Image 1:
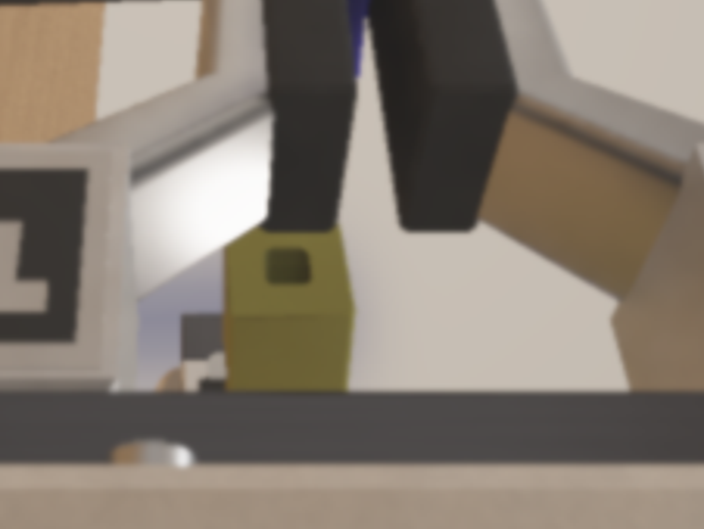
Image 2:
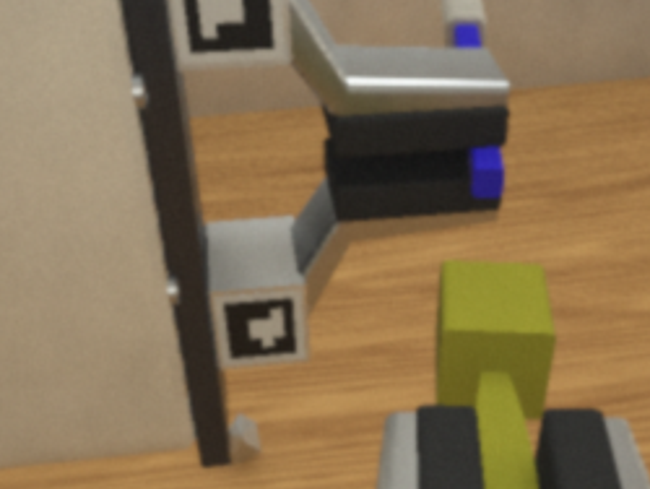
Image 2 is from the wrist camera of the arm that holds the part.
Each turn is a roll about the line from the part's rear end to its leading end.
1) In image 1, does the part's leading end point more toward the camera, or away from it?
Toward
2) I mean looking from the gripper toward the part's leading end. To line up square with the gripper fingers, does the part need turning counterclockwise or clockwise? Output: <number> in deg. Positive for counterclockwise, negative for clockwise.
0
